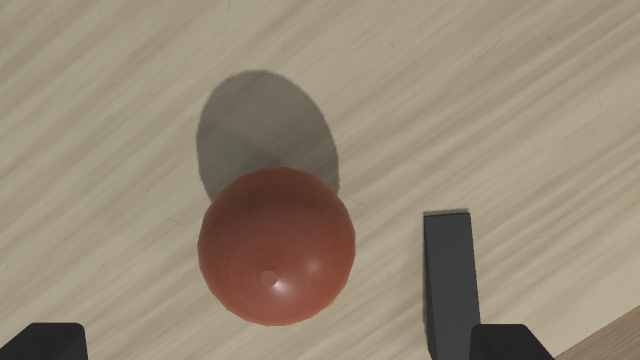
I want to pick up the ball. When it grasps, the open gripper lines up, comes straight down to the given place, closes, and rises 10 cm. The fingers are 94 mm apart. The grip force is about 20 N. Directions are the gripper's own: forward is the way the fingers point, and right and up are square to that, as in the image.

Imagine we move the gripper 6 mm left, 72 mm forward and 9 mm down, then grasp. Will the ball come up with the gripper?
No.

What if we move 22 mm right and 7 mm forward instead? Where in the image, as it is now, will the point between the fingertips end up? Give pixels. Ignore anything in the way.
[363, 335]

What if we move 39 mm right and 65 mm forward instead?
[394, 253]

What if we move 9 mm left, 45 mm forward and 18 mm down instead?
[265, 321]

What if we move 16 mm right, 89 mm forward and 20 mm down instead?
[332, 273]

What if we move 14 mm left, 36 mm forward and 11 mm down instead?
[247, 317]
